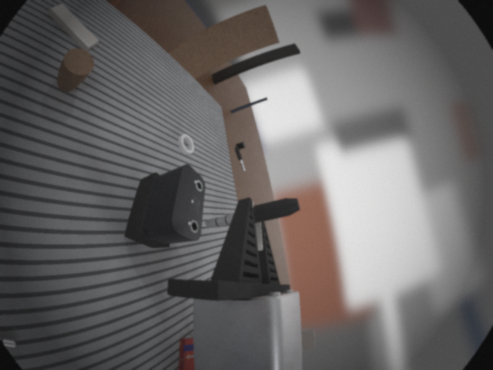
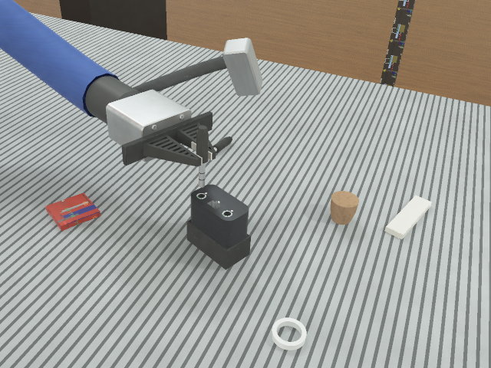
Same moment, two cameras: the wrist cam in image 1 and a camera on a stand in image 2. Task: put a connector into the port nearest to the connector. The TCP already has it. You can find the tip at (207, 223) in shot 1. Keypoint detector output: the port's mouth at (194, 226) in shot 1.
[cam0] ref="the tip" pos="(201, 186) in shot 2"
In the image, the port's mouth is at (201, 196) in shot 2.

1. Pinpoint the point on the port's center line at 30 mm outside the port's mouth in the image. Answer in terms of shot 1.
(229, 219)

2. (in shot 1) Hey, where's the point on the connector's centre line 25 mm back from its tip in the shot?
(238, 217)

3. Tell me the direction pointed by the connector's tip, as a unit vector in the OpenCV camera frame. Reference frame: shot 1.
[-0.91, 0.25, 0.34]

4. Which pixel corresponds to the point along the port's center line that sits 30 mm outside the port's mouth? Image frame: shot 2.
(201, 170)

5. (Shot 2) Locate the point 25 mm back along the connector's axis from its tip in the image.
(202, 164)

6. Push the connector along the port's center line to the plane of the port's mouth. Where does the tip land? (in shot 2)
(201, 196)

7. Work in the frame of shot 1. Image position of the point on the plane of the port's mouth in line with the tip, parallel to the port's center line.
(194, 226)
